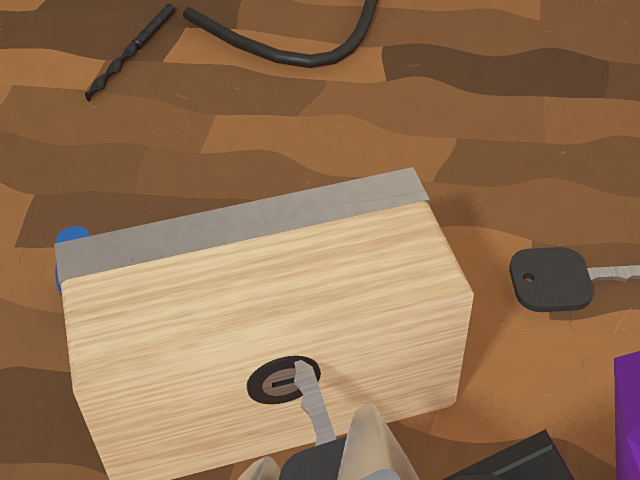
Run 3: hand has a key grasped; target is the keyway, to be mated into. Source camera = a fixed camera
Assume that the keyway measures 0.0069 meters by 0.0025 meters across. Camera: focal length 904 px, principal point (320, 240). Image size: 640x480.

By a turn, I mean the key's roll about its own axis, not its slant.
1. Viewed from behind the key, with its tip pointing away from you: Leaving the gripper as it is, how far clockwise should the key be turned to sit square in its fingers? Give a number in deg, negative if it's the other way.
-19

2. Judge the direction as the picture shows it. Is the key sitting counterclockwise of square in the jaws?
no

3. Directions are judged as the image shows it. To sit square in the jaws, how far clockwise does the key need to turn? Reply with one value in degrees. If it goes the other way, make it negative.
-19

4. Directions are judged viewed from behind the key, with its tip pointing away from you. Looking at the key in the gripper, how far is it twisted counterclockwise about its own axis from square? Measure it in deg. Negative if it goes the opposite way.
-19
